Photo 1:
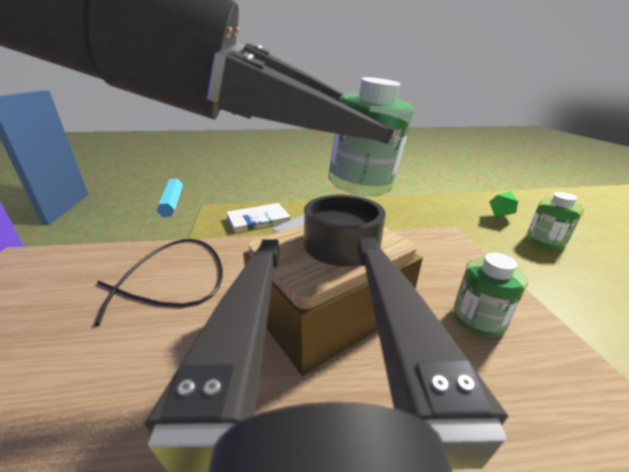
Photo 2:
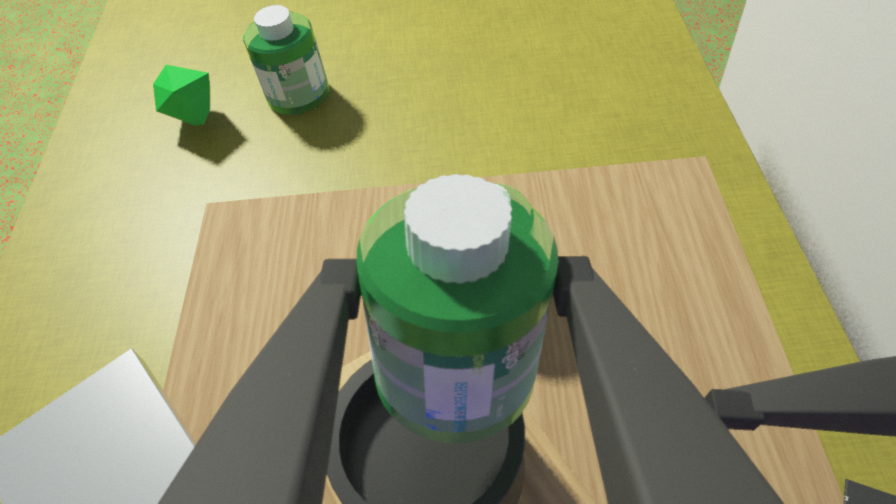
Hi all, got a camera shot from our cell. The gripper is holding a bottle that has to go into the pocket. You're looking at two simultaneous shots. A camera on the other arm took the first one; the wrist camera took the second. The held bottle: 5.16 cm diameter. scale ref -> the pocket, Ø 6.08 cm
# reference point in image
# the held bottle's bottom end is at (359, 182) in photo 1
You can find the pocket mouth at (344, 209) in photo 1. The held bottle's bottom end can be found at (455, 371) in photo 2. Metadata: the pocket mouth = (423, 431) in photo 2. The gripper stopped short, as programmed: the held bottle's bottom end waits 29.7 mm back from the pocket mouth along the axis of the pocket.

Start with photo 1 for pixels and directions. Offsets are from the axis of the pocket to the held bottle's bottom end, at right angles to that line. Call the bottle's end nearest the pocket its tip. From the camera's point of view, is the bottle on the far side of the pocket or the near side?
The near side
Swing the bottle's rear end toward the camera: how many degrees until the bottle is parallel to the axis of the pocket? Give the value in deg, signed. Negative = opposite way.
-4
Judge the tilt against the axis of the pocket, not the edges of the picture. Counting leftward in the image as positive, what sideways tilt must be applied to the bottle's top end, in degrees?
6°
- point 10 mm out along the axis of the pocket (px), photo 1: (345, 198)
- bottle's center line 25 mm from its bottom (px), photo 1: (366, 152)
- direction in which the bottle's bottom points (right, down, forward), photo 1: [-0.11, 0.82, 0.56]
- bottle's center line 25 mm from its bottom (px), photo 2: (455, 326)
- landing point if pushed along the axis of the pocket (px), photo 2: (461, 408)
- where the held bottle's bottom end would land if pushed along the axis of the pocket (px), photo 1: (356, 216)
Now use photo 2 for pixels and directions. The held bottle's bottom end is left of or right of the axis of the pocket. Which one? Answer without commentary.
right
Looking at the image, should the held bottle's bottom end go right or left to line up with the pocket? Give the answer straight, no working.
left
